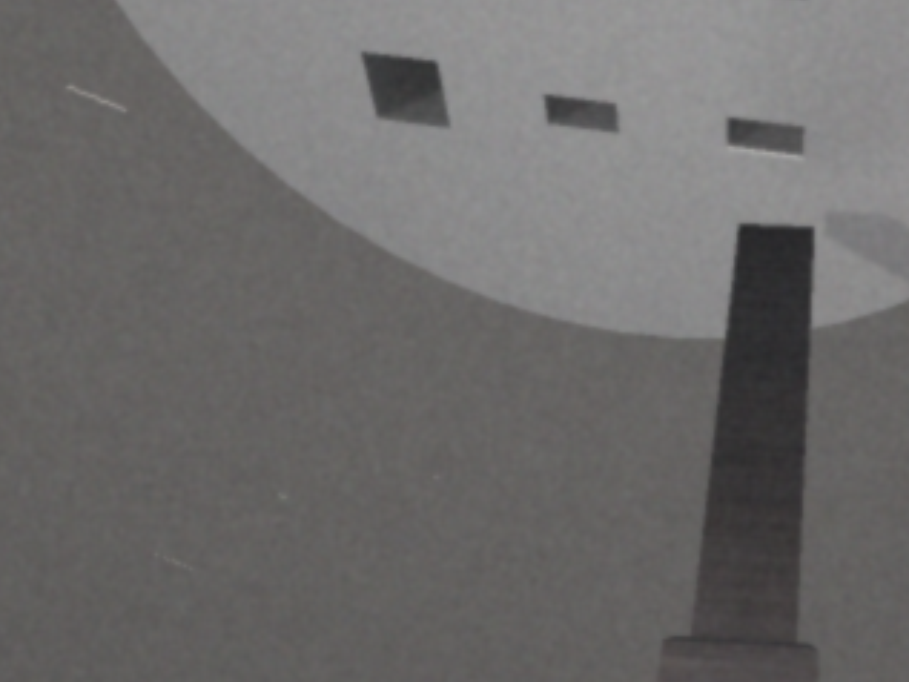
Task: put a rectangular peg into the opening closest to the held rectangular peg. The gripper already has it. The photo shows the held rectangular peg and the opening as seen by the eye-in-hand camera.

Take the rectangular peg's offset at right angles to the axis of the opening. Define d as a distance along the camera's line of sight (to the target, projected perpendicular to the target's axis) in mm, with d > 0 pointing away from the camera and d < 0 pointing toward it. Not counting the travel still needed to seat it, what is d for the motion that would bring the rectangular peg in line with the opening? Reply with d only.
-5.4
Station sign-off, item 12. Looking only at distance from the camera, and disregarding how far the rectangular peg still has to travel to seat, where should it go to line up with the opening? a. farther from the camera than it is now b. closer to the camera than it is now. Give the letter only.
b
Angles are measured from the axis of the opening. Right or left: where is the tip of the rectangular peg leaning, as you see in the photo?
left
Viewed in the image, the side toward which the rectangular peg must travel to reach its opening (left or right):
Left
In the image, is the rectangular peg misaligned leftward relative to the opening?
No
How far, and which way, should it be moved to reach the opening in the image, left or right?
5.0 mm left
